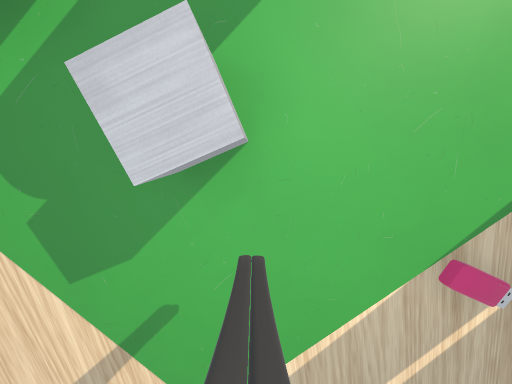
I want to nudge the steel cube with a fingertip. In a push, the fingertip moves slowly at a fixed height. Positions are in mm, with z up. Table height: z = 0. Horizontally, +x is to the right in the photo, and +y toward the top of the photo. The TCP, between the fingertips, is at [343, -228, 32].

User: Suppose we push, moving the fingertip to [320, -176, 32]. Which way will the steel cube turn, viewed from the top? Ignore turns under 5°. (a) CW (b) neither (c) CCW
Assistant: b

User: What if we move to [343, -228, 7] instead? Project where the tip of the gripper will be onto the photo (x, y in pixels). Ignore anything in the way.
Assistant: [252, 235]

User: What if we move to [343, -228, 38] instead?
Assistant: [251, 266]

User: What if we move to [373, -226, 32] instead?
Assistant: [316, 254]

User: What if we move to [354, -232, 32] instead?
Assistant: [274, 267]

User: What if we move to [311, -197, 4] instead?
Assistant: [194, 182]

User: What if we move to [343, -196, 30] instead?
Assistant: [251, 189]
